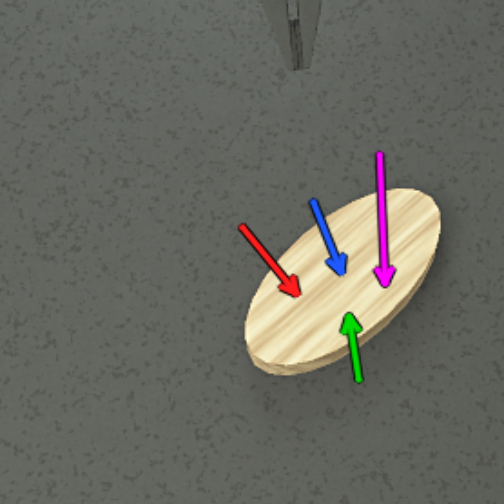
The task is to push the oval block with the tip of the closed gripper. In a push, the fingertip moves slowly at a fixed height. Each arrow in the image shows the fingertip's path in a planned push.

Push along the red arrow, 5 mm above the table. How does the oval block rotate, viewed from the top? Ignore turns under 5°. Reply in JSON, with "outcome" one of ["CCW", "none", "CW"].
{"outcome": "CCW"}
